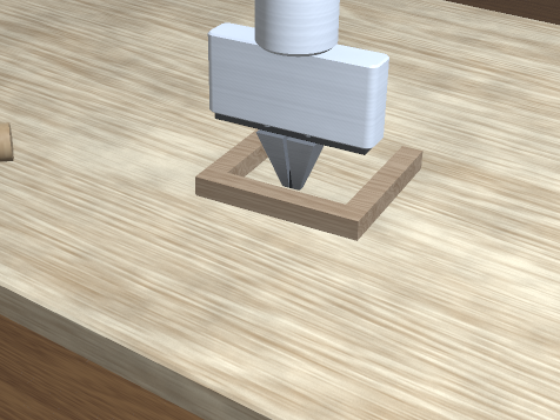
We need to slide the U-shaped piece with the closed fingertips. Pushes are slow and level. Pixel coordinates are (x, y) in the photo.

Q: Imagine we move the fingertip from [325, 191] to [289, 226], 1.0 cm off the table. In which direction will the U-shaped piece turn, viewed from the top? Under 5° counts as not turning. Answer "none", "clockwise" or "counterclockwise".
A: clockwise
